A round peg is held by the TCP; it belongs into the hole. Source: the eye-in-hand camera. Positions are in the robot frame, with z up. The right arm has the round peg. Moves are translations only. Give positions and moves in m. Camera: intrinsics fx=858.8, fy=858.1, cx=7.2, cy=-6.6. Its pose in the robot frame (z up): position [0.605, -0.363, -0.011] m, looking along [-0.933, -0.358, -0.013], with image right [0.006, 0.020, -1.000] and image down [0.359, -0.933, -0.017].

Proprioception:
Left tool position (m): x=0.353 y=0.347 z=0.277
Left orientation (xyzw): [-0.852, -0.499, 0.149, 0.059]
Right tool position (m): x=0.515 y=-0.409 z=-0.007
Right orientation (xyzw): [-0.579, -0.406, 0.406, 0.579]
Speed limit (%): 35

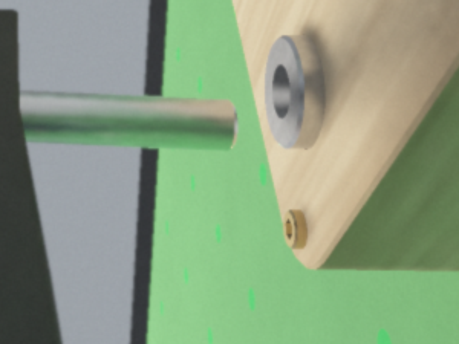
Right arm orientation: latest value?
[-0.579, -0.406, 0.406, 0.579]

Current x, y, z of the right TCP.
x=0.515 y=-0.409 z=-0.007
